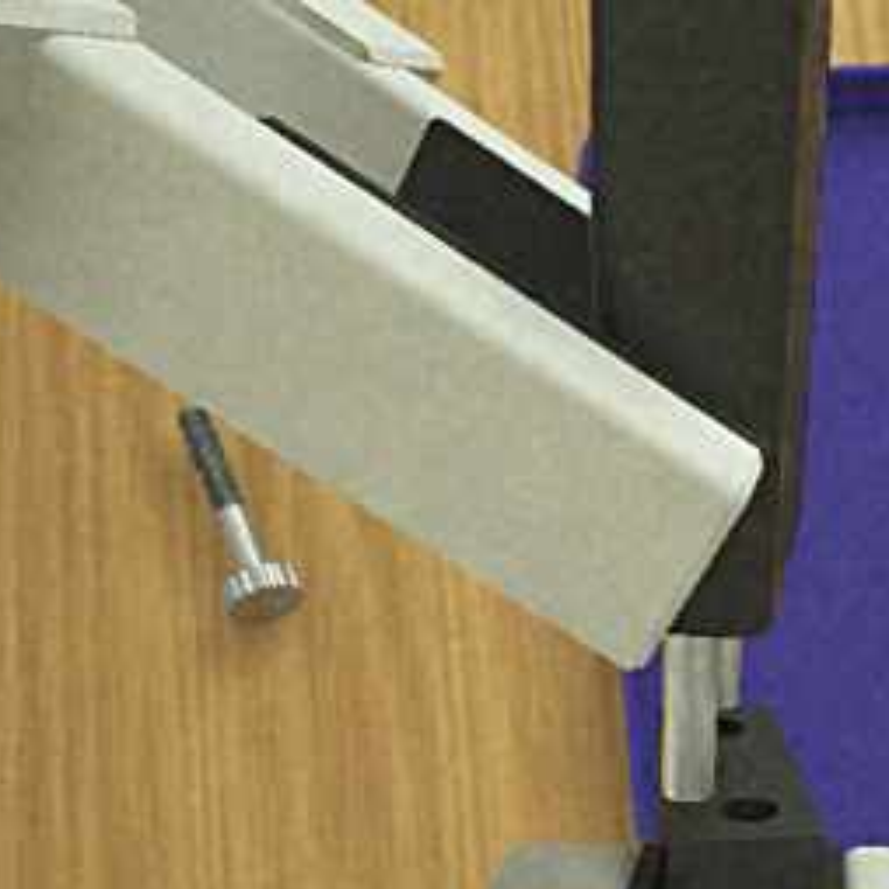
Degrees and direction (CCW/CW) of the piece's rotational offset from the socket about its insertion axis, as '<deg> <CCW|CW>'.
14 CW

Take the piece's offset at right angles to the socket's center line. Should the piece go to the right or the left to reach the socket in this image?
The right

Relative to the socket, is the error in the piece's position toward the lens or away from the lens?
Toward the lens

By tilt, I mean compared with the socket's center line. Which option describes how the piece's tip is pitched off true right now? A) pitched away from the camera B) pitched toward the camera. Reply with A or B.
A

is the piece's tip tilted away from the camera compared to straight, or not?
yes
